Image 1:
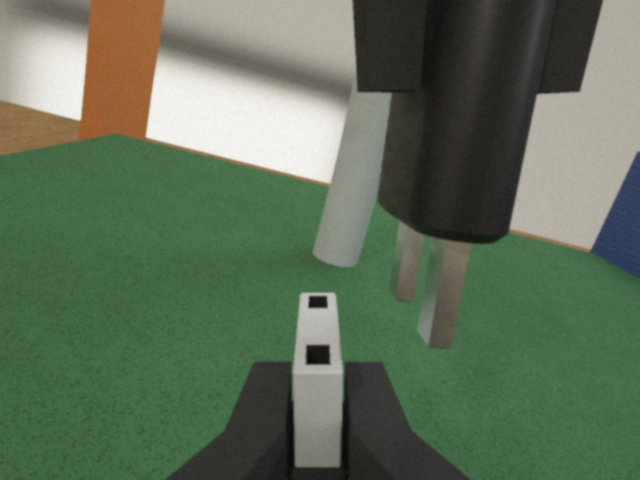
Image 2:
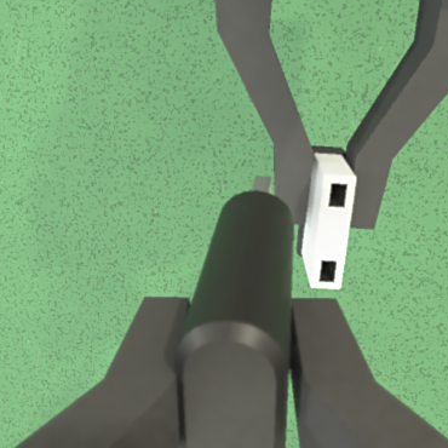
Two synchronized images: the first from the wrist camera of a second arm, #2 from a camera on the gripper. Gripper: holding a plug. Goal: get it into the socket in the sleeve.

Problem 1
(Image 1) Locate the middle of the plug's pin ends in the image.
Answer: (414, 317)

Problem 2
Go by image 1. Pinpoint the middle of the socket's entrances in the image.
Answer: (318, 325)

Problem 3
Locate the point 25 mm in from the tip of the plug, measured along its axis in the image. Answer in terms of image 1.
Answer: (435, 190)

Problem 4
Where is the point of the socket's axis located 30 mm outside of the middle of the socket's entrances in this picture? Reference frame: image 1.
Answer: (318, 178)

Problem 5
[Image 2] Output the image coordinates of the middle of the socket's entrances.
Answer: (332, 234)

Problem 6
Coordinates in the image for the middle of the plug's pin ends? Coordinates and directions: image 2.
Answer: (262, 225)

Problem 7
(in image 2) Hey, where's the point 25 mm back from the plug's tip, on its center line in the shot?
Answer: (253, 282)

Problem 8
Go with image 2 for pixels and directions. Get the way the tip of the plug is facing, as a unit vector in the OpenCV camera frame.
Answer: [0.11, -0.36, 0.93]

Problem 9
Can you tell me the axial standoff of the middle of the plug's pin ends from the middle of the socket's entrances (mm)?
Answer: 3

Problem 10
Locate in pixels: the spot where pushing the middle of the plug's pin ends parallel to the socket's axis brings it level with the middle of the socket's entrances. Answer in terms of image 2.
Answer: (261, 221)

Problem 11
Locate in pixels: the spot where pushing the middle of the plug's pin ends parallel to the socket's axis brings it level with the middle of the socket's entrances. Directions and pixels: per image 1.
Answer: (413, 331)

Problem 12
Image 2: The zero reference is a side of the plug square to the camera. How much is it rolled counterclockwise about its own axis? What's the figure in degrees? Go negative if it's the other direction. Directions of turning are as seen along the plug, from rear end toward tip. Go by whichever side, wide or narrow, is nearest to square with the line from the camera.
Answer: +7

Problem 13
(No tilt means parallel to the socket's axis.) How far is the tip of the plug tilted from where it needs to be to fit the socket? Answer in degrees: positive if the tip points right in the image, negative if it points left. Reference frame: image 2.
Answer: +8°

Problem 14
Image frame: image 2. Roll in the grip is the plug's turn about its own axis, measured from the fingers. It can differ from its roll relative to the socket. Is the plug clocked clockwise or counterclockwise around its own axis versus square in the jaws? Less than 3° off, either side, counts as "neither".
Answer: neither

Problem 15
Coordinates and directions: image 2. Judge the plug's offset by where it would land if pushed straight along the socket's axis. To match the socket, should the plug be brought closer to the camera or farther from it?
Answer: Farther

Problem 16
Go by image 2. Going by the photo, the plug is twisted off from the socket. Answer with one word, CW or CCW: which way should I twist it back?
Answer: CW

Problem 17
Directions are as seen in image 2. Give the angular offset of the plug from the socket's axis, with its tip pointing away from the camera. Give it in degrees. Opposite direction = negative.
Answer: -3

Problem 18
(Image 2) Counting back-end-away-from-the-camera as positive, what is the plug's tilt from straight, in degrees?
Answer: 3 degrees
